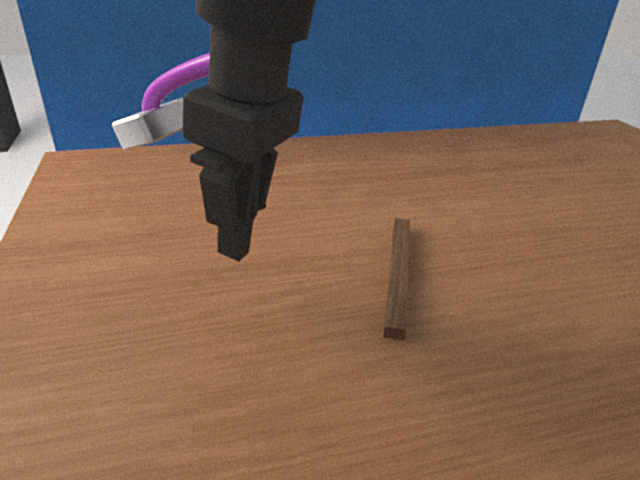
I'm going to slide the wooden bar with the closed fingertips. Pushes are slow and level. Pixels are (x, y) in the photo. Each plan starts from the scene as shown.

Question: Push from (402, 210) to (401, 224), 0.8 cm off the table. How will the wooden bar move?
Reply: It slides along with almost no turn.

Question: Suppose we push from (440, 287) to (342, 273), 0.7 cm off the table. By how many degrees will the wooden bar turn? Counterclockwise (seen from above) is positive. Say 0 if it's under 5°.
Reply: -41

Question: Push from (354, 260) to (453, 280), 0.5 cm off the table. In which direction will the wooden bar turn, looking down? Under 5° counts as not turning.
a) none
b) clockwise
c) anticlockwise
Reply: b

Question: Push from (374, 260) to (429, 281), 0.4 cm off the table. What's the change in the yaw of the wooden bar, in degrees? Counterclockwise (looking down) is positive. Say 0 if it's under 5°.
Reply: -14

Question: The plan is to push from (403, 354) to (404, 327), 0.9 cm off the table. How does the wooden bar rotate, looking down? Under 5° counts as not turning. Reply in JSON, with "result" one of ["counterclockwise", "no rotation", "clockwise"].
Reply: {"result": "no rotation"}
